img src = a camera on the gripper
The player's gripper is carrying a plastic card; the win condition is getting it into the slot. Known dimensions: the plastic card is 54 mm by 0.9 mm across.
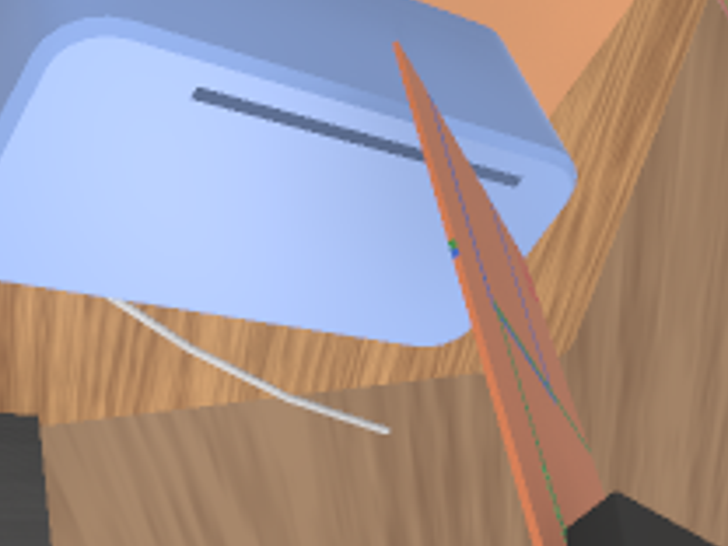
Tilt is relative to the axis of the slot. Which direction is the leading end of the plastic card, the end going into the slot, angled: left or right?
right

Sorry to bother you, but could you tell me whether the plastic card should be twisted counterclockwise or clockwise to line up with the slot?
Counterclockwise

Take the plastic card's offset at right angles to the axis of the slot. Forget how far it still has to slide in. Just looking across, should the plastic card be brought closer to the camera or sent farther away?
closer

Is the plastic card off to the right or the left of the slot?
It's off to the right.

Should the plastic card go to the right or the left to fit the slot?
It should go to the left.

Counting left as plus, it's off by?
-11.4 mm
